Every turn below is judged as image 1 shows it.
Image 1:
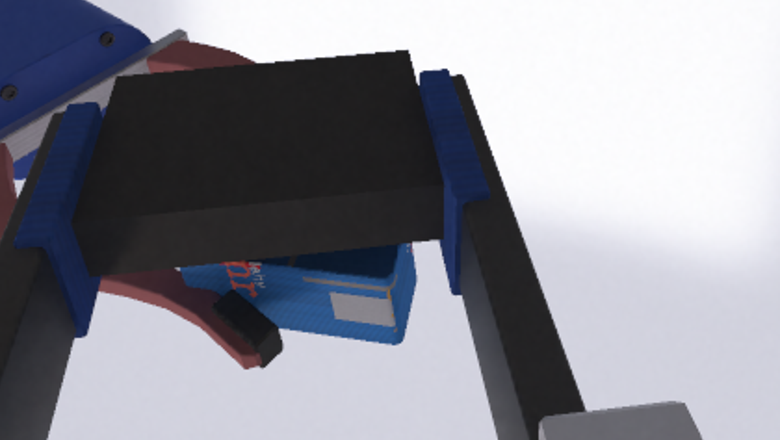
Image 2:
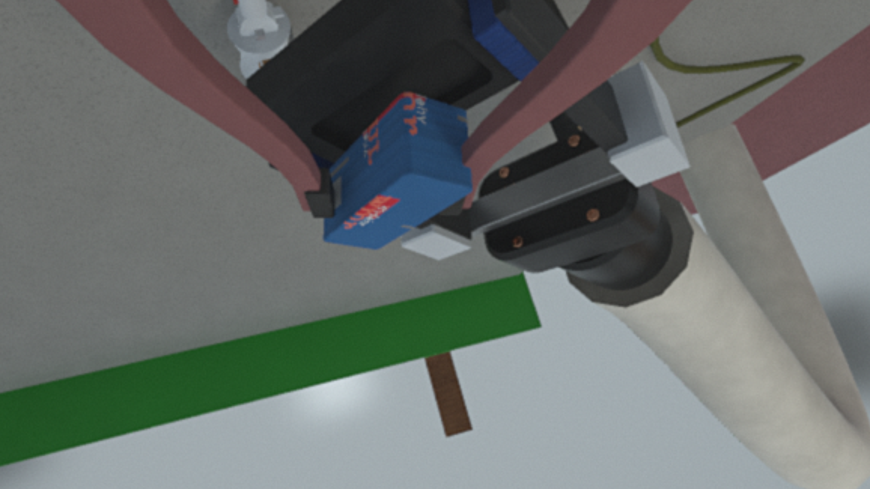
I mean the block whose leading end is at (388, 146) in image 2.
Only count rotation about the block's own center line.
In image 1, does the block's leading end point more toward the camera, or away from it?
Toward
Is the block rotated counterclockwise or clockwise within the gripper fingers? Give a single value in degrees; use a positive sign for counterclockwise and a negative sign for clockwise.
29.1
